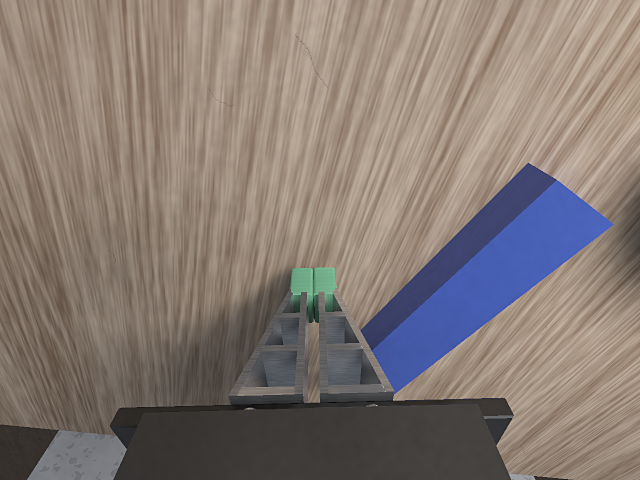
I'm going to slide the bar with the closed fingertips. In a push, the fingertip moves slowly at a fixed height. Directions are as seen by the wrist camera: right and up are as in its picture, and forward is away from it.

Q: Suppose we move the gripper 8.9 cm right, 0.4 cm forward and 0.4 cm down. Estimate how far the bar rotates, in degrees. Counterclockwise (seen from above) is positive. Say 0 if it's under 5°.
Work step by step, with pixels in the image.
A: The push goes from [313, 282] to [490, 288].
In the image, it goes mostly right.
The center of mass is at [437, 309].
The push's line passes above the center of mass.
Pushing right, above the center of mass, turns it clockwise.
Answer: -26
